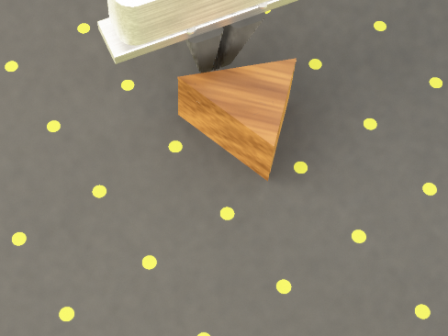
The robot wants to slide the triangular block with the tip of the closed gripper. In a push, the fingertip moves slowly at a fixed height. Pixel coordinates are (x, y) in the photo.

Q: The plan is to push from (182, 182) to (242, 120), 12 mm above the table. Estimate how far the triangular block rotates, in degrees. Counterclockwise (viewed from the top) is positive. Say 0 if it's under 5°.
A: 0
